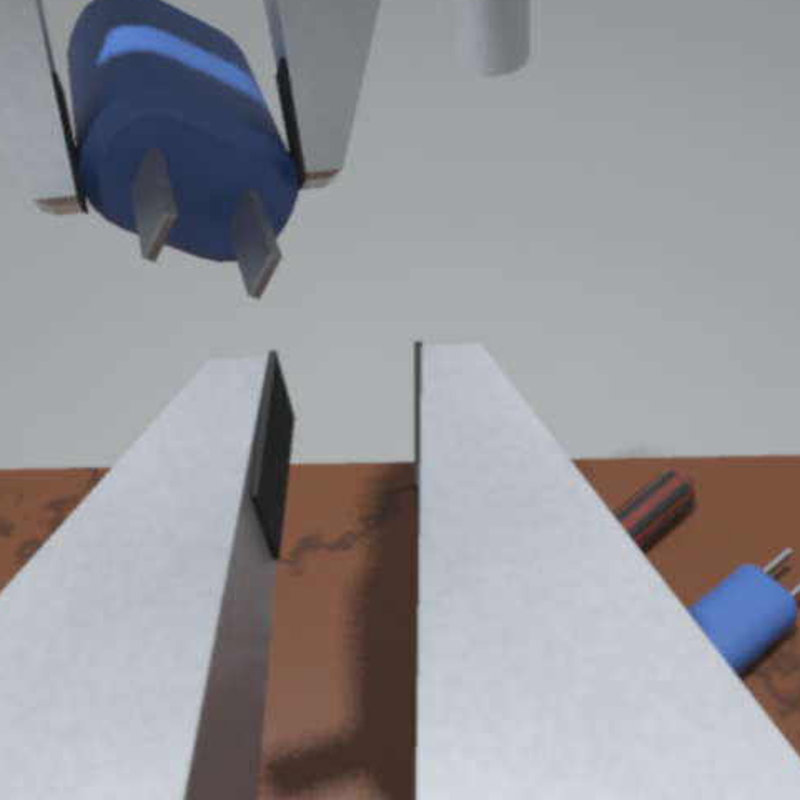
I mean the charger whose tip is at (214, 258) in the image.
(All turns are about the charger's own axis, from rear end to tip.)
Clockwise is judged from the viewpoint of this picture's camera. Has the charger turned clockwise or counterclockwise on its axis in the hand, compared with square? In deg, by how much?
31° clockwise

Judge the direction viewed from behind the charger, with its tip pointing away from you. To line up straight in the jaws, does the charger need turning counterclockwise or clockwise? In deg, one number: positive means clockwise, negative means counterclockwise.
31

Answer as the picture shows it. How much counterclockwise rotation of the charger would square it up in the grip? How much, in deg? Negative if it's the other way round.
31
